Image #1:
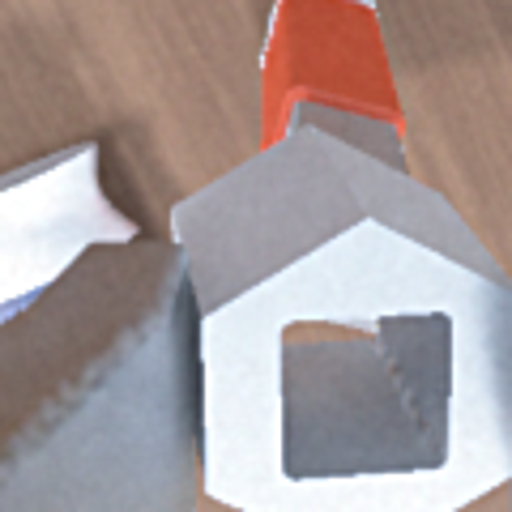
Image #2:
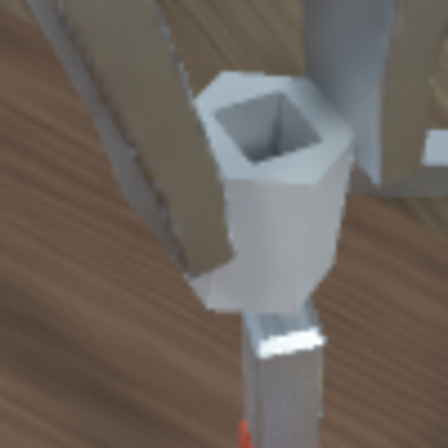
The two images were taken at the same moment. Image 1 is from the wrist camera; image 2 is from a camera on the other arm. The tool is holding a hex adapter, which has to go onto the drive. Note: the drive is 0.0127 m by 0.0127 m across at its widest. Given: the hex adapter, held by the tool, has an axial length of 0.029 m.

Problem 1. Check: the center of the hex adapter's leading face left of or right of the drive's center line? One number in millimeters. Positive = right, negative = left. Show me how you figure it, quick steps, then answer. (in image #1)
Leading end at [308, 275], drive at [346, 270]
Gap along the axis ≈ 12.7 mm
Pushed straight on, it lands at [305, 230]
Its miss has a component of 36.8 px left
Scale that way ≈ 10.23 px/mm
Offset = 36.8 / 10.23 = 3.6 mm
Final answer: -3.6
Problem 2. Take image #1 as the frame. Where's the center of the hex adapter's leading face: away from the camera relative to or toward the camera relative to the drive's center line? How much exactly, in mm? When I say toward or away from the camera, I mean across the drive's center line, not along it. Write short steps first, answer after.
Image #1: leading end at [308, 275], drive at [346, 270]
Image #2: leading end at [250, 261], drive at [282, 315]
Let g be the gap along the axis, d the offset away from image #1's camera, and s the offset to the right in image #1
s ≈ -3.6 mm
In image #1 it looks 0.0 mm out along the axis: 0.35 g + 0.94 d + 0.03 s = 0.0
In image #2 it looks 9.1 mm out along the axis: 0.62 g - 0.63 d + 0.46 s = 9.1
Solving: g = 12.7 mm, d = -4.6 mm
Final answer: toward, 4.6 mm
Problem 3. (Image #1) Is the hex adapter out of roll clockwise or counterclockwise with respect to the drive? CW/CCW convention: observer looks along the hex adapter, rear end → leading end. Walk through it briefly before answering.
Across its leading end, its midline runs from [173, 282] to [440, 268]
Matched to the drive, that would run from [177, 247] to [434, 302]
So it's rolled about 16° counterclockwise
Final answer: counterclockwise
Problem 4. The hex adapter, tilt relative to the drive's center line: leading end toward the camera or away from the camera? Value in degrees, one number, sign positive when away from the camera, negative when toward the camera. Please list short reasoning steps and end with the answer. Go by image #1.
Leading end at [308, 275]
20 mm back along its center line: [346, 356]
If it were straight, that would be at [313, 362]
The difference has a component of 2.0 px toward the camera
At about 11.51 px/mm, that's 2.0 / 11.51 = 0.2 mm
Its rear end leans asin(0.2 / 20) = 1° that way, so its leading end points away from the camera
Final answer: 1
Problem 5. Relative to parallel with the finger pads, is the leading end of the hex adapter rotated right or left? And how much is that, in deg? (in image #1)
left, 10 degrees
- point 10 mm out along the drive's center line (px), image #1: [350, 307]
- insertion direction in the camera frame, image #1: [-0.04, -0.40, 0.91]
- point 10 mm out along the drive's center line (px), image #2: [282, 279]
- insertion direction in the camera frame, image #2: [-0.02, 0.47, 0.88]
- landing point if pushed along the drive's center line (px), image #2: [251, 308]
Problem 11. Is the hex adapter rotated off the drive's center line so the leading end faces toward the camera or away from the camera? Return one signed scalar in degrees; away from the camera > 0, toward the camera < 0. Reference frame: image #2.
-5
